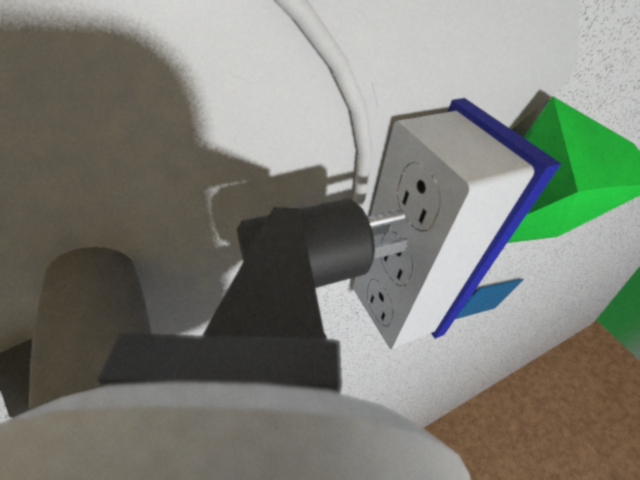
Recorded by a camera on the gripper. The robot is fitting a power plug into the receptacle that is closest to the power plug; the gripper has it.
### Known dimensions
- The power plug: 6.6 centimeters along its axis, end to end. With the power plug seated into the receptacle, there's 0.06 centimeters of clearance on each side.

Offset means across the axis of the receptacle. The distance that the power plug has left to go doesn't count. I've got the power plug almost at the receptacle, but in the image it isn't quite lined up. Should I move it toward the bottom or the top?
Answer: top
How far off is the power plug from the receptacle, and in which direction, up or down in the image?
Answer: 9.4 mm down
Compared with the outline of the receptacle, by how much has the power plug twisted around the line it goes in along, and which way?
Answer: Anticlockwise, 5°.
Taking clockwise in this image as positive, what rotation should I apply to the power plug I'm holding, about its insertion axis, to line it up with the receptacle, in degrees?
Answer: +5°
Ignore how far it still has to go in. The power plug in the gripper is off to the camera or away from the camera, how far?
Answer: Away from the camera, 3.2 mm.
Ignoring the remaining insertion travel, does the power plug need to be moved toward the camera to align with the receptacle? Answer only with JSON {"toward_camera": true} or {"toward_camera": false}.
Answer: {"toward_camera": true}
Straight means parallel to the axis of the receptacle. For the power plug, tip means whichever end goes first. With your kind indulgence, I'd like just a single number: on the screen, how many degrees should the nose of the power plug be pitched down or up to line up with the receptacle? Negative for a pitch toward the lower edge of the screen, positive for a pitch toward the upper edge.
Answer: +2°
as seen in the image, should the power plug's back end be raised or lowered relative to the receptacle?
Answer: it should be lowered.
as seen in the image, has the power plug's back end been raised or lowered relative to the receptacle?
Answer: it's been raised.
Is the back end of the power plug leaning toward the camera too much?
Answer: No
